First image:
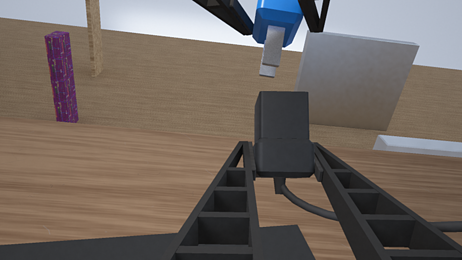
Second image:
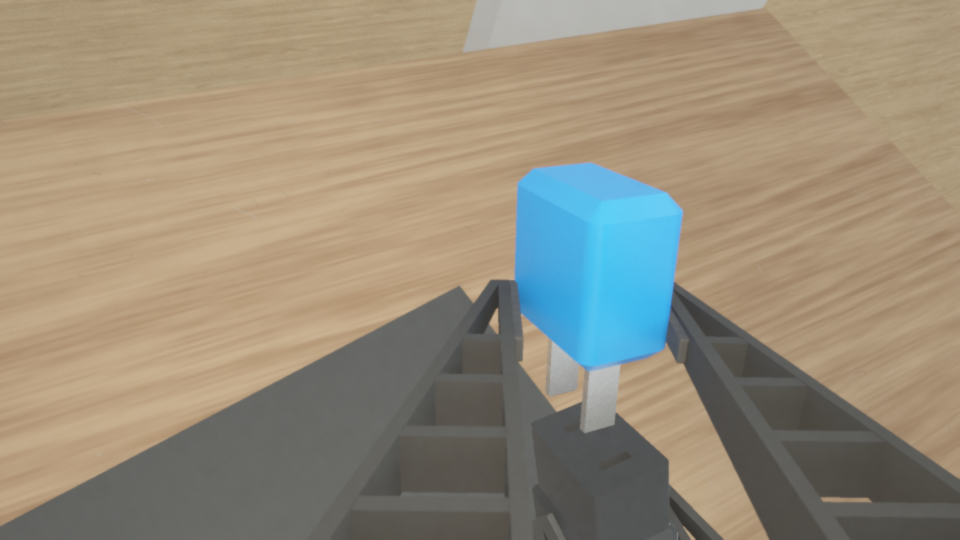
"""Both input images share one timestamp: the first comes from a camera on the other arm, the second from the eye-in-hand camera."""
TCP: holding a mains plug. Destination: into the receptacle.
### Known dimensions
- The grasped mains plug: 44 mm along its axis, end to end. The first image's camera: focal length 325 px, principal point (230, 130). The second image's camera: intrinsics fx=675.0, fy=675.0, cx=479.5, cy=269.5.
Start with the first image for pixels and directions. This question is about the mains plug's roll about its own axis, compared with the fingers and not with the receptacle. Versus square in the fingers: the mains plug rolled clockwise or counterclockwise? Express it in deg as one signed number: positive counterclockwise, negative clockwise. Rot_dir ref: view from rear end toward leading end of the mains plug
+24
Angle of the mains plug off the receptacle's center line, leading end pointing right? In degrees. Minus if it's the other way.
-9
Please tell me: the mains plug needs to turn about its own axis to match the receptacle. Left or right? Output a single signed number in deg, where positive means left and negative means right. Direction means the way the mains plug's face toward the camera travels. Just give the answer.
0
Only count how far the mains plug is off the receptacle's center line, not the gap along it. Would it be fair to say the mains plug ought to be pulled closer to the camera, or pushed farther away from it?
pushed
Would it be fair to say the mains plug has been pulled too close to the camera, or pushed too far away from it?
pulled
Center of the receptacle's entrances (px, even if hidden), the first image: (279, 100)
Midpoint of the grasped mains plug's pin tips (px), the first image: (268, 71)
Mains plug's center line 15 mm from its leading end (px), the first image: (274, 35)
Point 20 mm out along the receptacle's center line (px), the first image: (278, 50)
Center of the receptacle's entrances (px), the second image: (596, 441)
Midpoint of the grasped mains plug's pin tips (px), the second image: (578, 409)
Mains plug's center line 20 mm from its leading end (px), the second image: (585, 313)
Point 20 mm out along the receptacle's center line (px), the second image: (589, 357)
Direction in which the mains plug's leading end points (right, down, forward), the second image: [-0.01, 0.93, 0.38]
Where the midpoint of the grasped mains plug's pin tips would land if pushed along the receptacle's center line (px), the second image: (582, 454)
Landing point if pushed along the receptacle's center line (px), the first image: (268, 99)
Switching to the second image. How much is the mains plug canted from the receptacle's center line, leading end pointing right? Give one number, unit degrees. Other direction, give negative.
-8
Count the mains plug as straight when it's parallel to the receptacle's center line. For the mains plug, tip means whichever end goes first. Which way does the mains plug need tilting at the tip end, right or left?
Right
